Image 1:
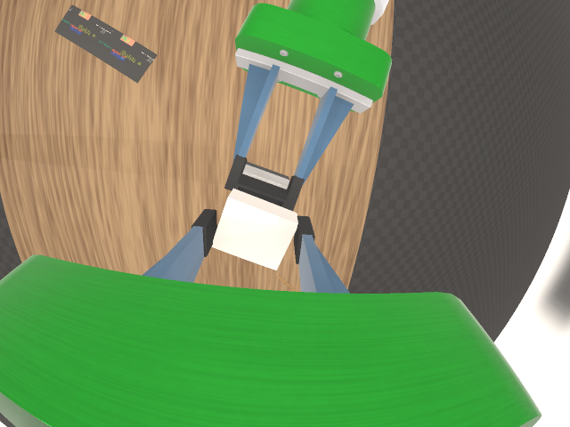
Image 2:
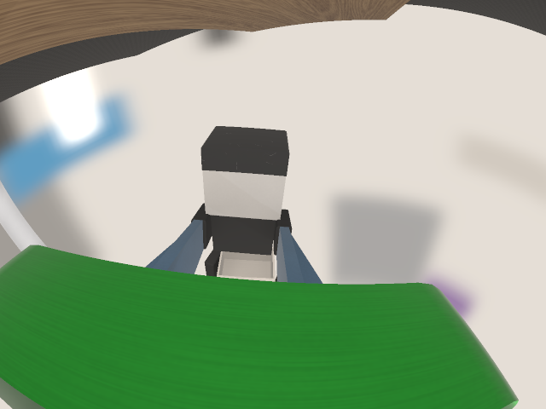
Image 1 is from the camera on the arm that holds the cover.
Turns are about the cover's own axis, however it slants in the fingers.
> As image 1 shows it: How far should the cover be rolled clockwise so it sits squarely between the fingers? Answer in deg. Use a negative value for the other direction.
-18
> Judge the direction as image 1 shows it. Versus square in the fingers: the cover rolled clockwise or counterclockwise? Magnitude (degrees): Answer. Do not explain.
18 degrees clockwise
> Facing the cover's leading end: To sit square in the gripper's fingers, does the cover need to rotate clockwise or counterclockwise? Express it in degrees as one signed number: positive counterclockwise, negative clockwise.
-18
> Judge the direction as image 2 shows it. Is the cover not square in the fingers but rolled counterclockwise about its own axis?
Yes
